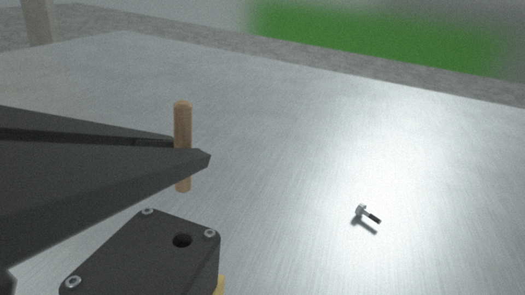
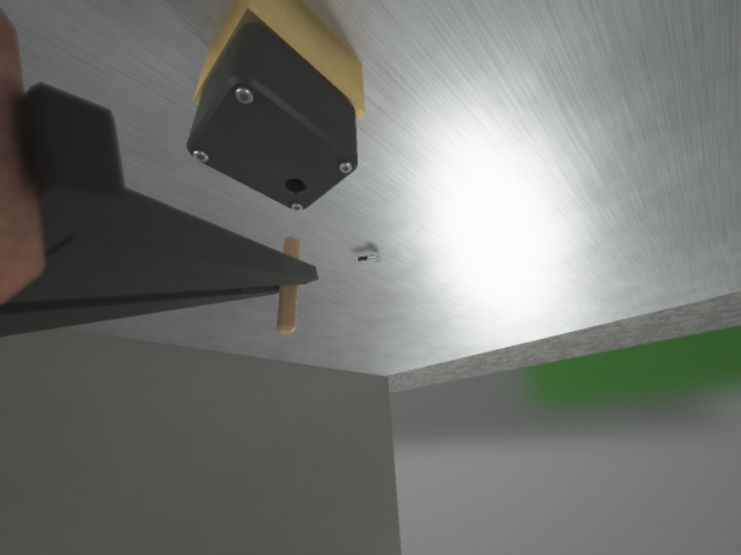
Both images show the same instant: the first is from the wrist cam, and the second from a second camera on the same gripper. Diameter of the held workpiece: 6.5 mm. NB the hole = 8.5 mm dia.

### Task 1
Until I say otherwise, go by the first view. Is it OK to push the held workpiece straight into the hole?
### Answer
Yes. It's lined up and straight, so guide it straight in.
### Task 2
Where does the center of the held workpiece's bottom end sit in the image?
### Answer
(183, 189)
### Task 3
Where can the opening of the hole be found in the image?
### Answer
(182, 239)
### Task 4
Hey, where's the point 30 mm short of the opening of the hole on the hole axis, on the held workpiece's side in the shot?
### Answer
(182, 183)
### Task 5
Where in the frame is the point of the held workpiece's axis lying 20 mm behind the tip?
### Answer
(183, 146)
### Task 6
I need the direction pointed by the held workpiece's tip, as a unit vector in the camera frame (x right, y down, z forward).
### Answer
[-0.12, 0.87, 0.49]
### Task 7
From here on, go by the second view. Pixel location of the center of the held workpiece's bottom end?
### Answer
(292, 239)
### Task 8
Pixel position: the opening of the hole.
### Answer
(295, 186)
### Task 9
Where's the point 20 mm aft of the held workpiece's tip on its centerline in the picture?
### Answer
(289, 285)
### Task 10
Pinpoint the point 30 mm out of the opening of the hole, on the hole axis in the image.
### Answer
(290, 245)
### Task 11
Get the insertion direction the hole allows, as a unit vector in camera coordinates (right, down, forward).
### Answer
[-0.05, -0.89, 0.46]
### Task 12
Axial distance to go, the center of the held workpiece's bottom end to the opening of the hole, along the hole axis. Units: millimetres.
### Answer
27 mm
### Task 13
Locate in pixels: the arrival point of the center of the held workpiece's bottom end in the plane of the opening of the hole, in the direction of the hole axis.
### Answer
(296, 187)
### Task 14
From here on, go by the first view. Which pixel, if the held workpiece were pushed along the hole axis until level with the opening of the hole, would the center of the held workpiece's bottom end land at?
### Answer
(183, 238)
